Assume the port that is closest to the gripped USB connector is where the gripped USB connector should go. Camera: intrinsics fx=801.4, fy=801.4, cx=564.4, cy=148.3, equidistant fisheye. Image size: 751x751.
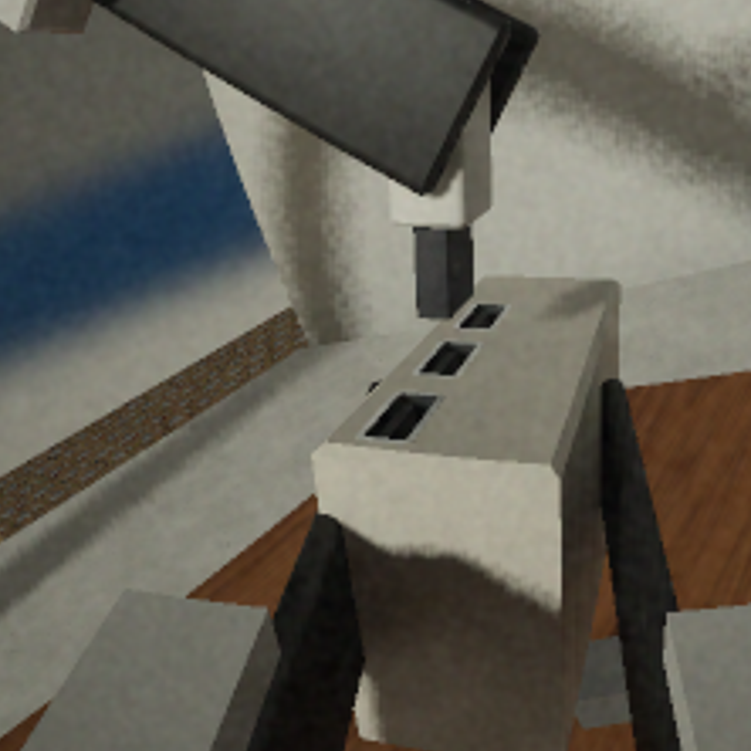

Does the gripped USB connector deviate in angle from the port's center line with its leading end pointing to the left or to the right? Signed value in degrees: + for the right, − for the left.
0
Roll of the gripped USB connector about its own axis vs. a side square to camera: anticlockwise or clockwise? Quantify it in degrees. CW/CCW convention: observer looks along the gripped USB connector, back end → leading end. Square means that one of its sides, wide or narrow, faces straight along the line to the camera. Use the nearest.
Clockwise, 17°
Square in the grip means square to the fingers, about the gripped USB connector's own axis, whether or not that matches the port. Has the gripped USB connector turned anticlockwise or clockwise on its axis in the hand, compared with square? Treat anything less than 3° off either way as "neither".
neither
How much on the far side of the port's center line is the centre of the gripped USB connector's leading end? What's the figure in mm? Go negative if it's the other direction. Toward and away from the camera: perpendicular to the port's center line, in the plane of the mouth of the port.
0
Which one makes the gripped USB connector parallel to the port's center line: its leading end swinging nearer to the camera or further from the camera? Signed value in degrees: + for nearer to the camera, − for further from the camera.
0
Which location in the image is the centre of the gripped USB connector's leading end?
(447,306)
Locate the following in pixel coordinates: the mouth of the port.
(449,358)
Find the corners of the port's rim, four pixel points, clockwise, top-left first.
(445,342), (478,344), (454,376), (417,373)
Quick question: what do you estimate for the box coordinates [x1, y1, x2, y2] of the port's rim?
[417, 342, 478, 376]
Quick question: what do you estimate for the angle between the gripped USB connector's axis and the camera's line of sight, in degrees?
73°
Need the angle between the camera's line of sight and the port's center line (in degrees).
69°
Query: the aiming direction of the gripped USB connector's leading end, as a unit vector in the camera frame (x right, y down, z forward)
[0.01, 1.00, 0.10]
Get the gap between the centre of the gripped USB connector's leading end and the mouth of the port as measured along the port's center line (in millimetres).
7 mm
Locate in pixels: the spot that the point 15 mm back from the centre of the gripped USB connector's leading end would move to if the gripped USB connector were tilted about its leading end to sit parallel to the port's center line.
(443,194)
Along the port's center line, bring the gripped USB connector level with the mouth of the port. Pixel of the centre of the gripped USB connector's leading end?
(449,358)
